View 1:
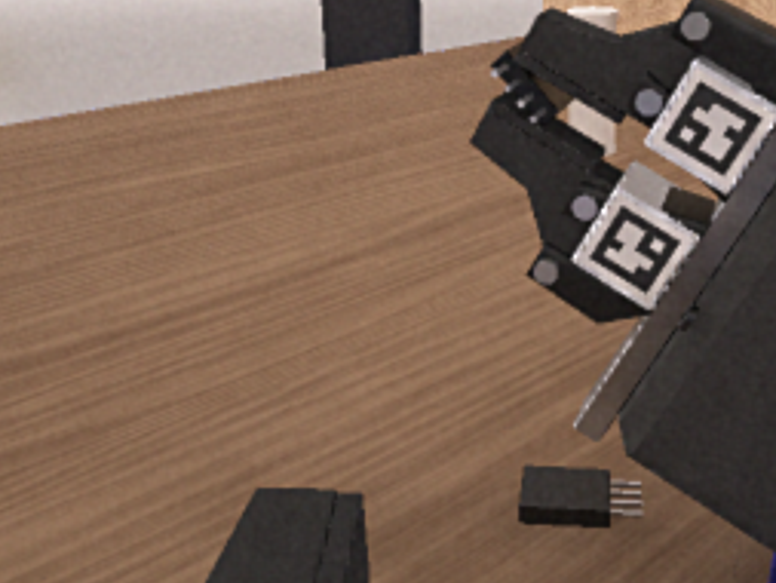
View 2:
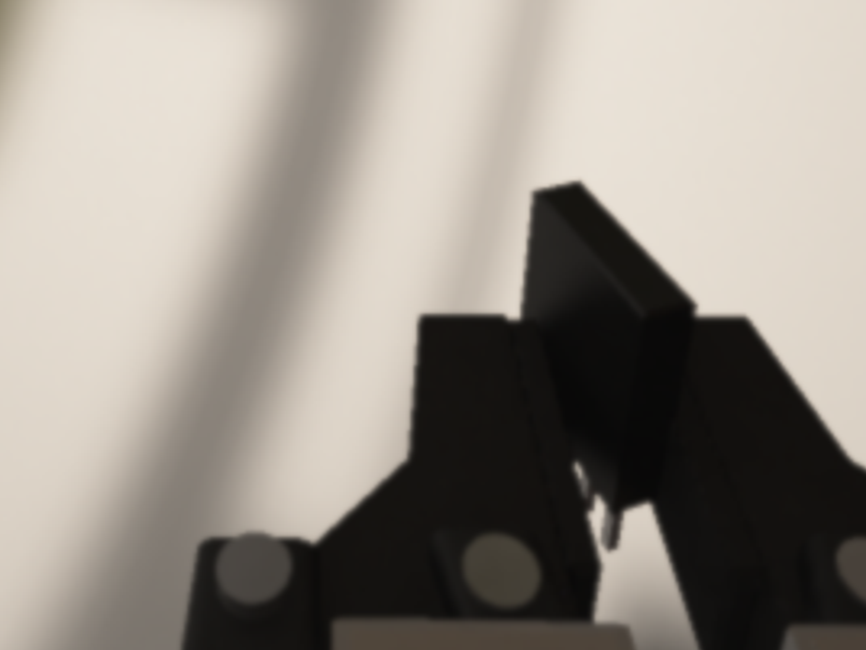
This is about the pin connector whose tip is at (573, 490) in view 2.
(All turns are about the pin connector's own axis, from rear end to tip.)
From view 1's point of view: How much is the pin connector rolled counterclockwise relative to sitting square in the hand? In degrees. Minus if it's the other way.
-19
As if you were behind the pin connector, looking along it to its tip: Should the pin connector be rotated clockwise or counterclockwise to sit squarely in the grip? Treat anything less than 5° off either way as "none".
clockwise
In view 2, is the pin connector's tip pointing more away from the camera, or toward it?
away
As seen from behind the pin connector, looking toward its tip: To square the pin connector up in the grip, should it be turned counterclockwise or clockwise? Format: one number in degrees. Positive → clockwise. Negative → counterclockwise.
19
